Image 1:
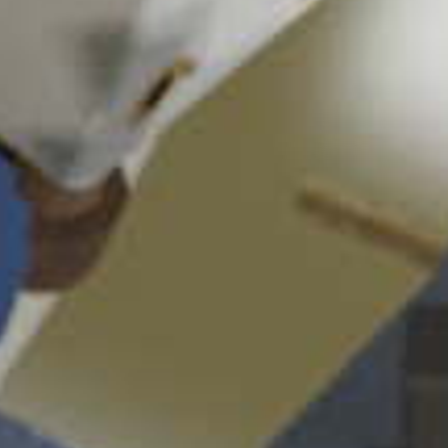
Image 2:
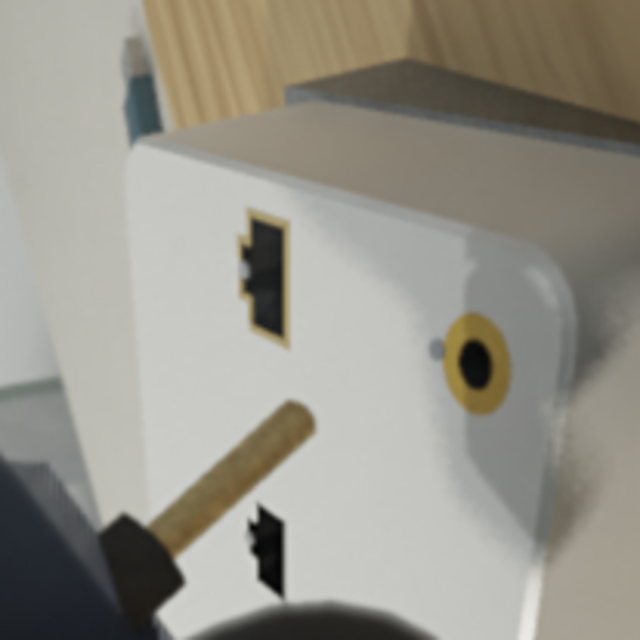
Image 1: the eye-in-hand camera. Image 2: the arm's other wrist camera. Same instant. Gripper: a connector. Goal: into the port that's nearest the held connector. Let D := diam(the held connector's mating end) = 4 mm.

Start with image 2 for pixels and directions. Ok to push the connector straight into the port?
Not yet. Swing the connector's rear end 25° toward the top of the picture and 6° to the near side, pivoting on its tip. Shift the connector 0.9 mm to the near side. Then push it straight in.
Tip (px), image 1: (305,194)
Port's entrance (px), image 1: (158,92)
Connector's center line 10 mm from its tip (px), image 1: (390,231)
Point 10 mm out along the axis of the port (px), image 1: (239,155)
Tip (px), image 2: (305,413)
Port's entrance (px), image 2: (475,364)
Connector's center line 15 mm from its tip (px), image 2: (178,526)
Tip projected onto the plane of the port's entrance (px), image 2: (468,364)
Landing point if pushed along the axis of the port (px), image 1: (164,85)
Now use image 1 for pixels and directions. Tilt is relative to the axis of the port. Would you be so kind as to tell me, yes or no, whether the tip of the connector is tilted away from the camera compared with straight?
Yes
